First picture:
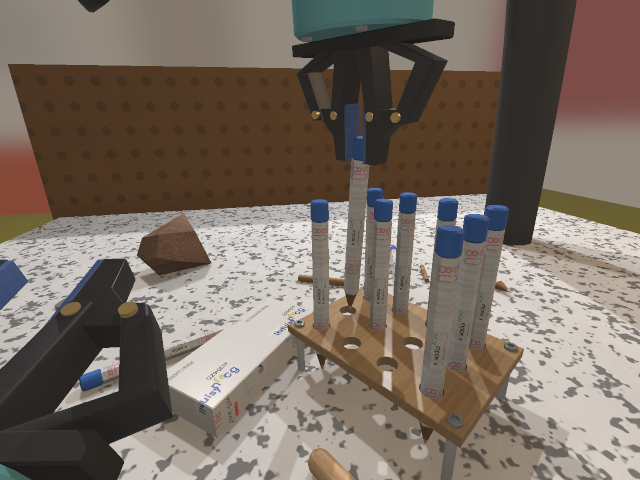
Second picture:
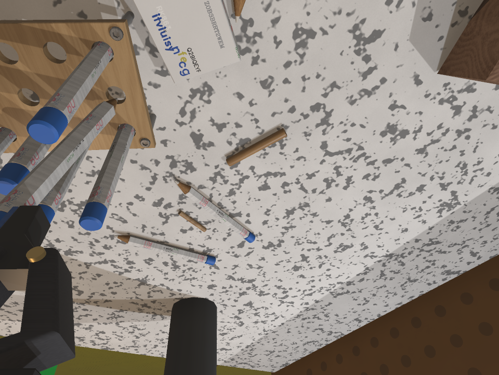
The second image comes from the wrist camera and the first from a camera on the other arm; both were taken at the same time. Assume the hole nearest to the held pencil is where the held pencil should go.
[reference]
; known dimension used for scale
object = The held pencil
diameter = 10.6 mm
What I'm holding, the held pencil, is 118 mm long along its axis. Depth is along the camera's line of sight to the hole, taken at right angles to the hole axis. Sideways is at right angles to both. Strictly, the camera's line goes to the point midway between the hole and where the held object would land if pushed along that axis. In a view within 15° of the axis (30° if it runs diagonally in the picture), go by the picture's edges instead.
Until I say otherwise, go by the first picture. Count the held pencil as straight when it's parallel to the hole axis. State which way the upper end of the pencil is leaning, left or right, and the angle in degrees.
Right, 3 degrees

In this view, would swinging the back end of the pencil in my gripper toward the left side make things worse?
No

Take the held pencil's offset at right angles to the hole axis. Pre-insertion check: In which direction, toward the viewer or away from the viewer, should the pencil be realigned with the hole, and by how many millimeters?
Toward the viewer, 2 mm

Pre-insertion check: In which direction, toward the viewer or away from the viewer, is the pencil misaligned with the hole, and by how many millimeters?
Away from the viewer, 2 mm

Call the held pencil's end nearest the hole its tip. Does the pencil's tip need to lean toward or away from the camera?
It needs to lean toward the camera.

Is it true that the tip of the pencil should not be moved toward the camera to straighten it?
No

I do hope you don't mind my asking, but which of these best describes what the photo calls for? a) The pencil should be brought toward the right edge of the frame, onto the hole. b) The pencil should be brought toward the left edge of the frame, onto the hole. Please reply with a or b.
b

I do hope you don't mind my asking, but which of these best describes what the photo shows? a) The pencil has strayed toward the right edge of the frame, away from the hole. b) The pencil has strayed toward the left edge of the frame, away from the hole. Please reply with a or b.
a

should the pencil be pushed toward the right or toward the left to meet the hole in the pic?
toward the left
